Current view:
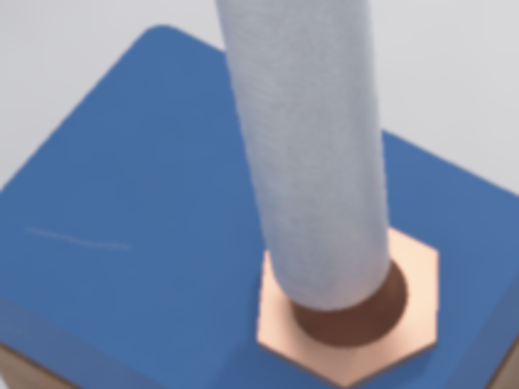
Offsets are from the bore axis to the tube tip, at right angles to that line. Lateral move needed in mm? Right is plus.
2.4 mm
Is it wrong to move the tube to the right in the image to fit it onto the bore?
No
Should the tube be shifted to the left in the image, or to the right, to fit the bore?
It should be shifted to the right.
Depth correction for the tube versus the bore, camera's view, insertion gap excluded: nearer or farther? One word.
nearer
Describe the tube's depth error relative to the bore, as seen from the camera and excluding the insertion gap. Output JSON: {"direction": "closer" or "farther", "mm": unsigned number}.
{"direction": "farther", "mm": 3.8}
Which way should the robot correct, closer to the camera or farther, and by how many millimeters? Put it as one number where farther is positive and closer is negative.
-3.8 mm
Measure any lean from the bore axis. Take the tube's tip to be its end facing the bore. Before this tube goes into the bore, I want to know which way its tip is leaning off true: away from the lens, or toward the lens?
Toward the lens
